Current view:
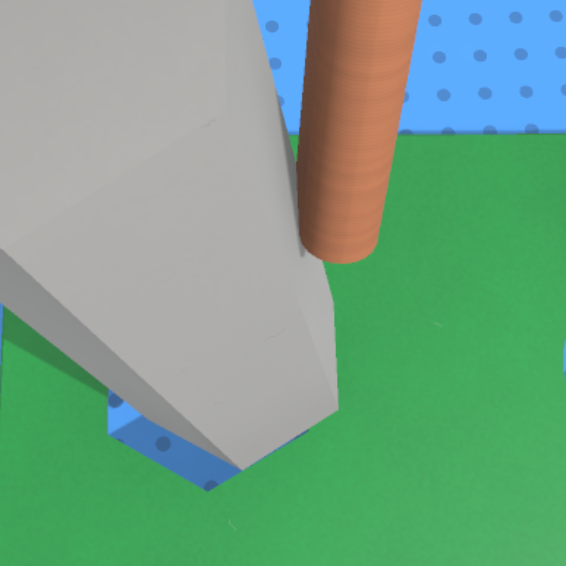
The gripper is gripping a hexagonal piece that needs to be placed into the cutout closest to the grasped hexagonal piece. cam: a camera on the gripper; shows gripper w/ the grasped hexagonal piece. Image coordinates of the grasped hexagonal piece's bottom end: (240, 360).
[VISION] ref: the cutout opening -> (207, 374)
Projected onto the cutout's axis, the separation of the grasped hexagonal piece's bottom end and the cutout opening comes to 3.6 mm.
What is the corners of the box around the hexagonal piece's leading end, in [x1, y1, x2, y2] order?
[148, 264, 337, 463]
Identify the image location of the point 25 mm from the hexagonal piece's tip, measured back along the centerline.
(205, 307)
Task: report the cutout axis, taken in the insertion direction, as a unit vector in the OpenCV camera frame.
[-0.02, 0.25, 0.97]
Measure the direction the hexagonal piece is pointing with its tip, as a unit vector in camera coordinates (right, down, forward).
[0.19, 0.31, 0.93]
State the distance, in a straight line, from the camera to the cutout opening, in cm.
14.7 cm
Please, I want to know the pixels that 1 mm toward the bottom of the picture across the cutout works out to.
6.5
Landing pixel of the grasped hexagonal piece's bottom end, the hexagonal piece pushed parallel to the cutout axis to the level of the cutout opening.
(240, 365)
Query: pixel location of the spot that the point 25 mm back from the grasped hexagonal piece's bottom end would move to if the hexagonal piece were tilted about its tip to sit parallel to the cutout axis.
(246, 320)
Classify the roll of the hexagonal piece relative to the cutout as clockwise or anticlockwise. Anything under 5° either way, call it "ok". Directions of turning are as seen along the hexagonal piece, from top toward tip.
ok
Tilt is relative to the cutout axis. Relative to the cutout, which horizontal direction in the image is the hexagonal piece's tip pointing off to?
Right
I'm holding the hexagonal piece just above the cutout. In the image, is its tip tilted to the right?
Yes
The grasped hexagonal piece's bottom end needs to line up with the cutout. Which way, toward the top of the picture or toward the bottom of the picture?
down
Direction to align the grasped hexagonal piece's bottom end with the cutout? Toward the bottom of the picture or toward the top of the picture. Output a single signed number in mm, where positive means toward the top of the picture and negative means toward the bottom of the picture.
-1
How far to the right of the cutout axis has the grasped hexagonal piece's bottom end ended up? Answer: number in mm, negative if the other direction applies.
5
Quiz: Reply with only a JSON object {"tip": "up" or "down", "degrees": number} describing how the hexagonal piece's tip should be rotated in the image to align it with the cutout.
{"tip": "up", "degrees": 4.1}
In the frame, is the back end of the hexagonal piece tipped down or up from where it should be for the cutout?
up
